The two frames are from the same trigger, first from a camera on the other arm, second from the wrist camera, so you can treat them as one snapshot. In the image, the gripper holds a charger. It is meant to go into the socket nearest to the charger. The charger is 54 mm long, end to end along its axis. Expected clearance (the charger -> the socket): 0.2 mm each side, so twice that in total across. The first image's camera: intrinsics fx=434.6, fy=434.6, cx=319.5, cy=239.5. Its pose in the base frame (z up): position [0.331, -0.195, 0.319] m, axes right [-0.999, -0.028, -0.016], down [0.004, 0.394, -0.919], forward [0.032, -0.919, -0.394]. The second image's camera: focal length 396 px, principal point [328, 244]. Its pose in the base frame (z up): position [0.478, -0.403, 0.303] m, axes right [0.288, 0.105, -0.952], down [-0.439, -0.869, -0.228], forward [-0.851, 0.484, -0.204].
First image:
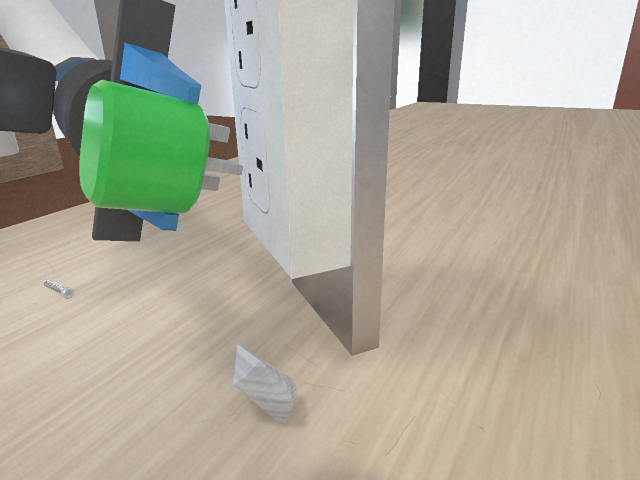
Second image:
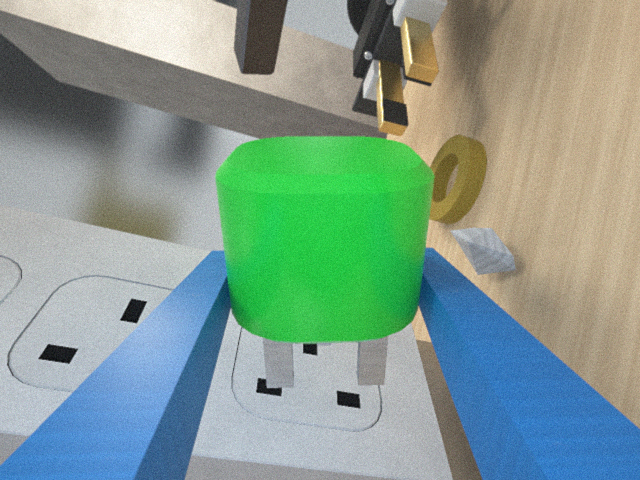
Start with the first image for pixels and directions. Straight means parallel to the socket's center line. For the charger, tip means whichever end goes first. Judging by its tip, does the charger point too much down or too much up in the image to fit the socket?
down

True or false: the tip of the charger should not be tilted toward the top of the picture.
False

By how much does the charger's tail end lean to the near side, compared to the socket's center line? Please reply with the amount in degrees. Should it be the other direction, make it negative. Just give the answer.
14.6

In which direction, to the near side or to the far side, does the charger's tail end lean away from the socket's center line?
Near side

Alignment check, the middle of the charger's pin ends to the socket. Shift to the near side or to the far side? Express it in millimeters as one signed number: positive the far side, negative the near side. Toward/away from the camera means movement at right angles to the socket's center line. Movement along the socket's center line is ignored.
-4

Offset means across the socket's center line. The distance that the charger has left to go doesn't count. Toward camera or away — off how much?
4 mm away from the camera.
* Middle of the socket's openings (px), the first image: [254, 160]
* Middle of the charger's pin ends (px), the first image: [231, 164]
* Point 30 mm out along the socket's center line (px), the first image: [182, 168]
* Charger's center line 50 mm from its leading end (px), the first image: [103, 144]
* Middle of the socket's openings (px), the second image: [310, 363]
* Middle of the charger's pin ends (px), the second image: [324, 355]
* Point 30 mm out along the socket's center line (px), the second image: [344, 289]
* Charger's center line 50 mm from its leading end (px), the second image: [324, 172]
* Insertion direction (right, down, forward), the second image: [-0.30, 0.77, 0.56]
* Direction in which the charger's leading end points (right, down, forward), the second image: [0.00, 0.90, 0.43]
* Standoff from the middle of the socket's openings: 9 mm
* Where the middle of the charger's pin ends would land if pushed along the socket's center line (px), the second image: [314, 375]
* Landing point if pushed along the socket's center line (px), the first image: [252, 162]

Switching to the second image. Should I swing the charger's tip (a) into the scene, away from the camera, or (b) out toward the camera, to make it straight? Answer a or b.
a

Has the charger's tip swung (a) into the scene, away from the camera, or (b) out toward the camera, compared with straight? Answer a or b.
b
